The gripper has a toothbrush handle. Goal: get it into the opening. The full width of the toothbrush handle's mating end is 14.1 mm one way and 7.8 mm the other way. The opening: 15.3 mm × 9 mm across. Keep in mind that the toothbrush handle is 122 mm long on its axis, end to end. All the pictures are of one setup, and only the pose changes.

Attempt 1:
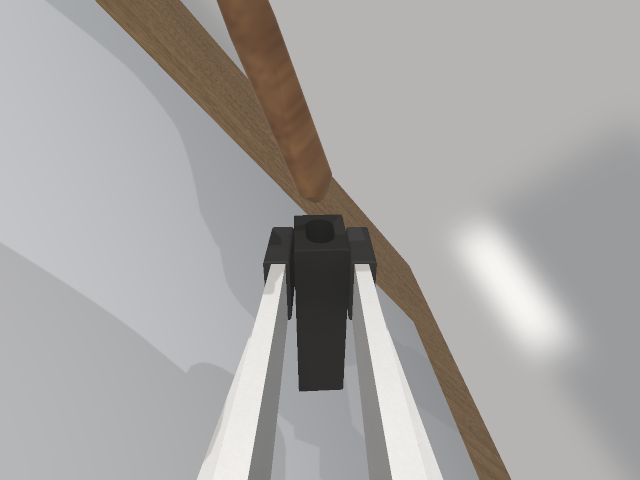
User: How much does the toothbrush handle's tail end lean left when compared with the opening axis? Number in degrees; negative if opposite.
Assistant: 19.1
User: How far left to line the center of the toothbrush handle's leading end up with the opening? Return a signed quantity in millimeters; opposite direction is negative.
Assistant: 0.0
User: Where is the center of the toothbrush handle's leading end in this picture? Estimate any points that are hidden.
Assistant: (319, 194)

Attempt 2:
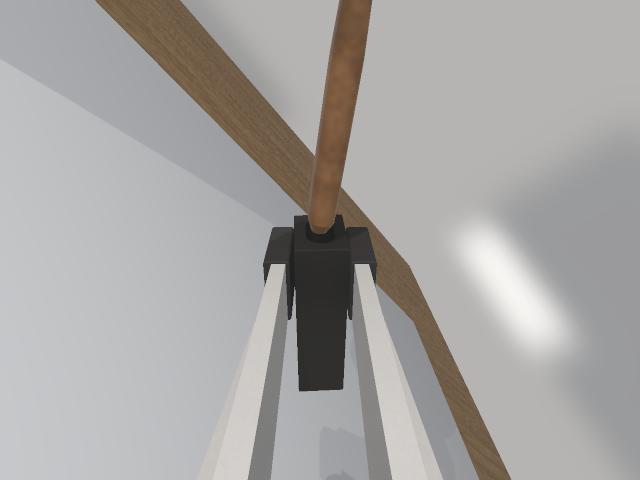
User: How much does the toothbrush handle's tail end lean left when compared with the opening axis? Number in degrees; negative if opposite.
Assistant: -8.0
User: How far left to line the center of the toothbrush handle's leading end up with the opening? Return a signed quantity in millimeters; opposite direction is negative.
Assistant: -0.4
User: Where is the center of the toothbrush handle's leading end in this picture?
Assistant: (318, 227)

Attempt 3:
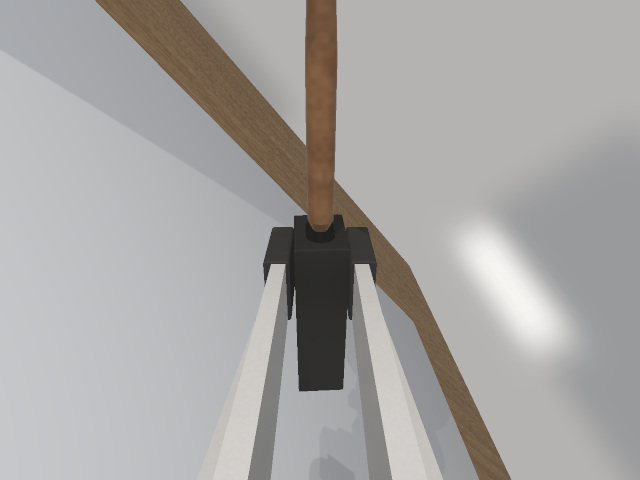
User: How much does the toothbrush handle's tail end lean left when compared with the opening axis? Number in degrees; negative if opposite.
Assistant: 0.0
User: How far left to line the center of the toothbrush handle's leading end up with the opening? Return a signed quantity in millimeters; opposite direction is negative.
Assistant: 0.0
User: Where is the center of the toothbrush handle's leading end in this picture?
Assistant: (319, 225)

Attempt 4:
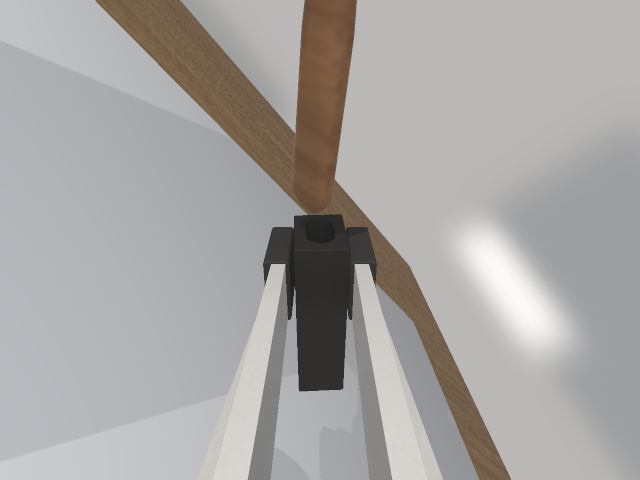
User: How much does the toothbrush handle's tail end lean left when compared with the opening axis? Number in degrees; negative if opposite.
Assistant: -5.1
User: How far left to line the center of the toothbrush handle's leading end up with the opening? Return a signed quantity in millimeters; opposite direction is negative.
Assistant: -2.9
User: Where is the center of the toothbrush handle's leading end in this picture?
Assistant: (310, 205)
